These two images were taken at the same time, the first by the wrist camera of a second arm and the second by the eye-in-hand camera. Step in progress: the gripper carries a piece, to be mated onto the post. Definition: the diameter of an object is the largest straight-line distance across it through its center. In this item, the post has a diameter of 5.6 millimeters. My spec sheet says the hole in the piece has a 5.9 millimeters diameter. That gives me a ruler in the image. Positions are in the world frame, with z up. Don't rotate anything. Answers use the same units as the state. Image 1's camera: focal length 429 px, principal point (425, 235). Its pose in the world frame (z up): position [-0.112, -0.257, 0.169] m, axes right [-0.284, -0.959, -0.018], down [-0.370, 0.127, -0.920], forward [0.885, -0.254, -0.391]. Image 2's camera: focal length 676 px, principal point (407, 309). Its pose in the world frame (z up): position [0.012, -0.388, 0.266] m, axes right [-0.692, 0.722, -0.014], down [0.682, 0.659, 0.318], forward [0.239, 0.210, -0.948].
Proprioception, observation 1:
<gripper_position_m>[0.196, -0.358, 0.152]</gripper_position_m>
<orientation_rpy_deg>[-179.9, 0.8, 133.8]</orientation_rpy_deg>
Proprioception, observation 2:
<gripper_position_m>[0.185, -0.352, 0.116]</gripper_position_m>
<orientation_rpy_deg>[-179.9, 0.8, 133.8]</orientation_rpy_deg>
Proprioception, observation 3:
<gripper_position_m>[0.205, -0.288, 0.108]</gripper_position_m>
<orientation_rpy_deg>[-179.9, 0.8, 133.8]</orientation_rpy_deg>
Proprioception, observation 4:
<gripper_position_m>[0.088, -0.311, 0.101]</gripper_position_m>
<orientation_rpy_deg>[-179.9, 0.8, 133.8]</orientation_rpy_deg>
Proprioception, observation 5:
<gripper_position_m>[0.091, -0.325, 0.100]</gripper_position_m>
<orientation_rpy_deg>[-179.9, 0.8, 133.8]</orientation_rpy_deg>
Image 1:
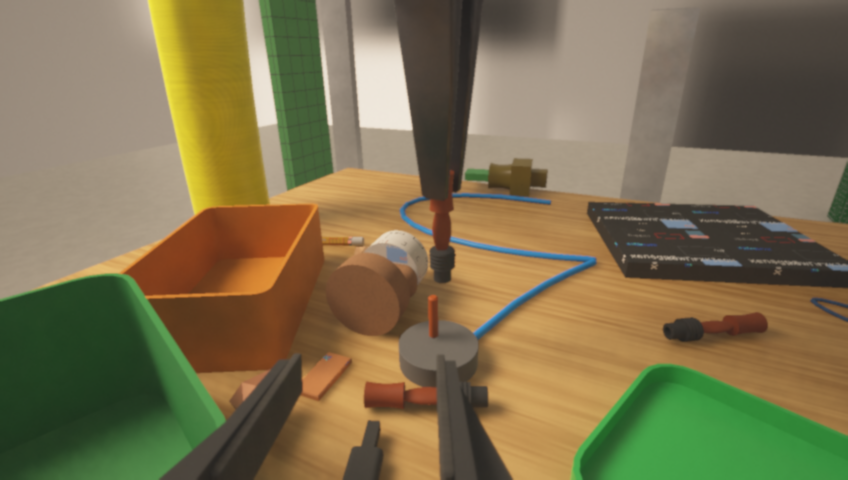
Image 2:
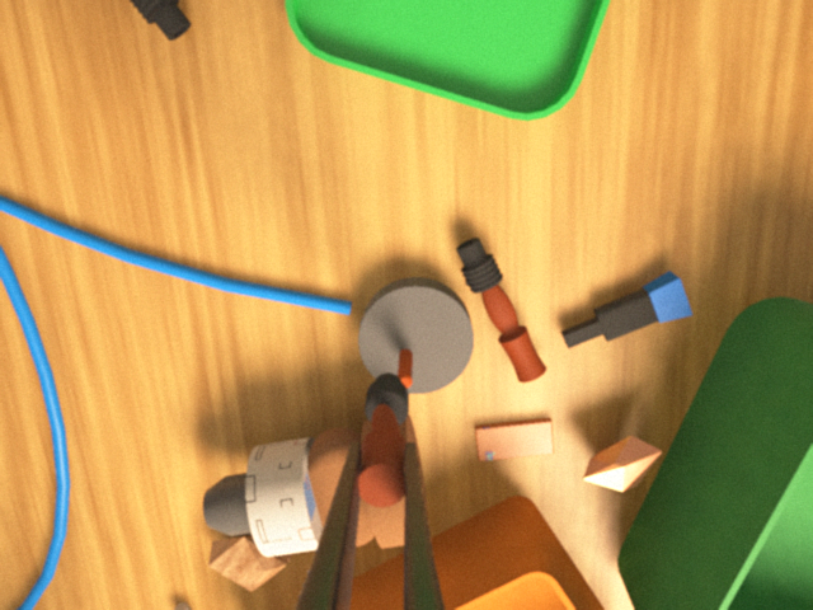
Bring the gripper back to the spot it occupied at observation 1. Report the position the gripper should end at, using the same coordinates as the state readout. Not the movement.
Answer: [0.196, -0.358, 0.152]
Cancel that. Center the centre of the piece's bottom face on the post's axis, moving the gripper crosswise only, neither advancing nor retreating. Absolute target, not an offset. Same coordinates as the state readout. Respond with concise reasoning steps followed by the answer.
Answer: Now at [0.091, -0.325, 0.100]
Move by [-0.002, 0.006, 0.000]
x: 0.091 - 0.002 = 0.089
y: -0.325 + 0.006 = -0.319
z: 0.100 + 0.000 = 0.100
So: [0.089, -0.319, 0.100]
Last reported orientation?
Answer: [-179.9, 0.8, 133.8]
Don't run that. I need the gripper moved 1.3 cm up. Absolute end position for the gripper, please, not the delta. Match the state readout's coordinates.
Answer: [0.091, -0.325, 0.113]
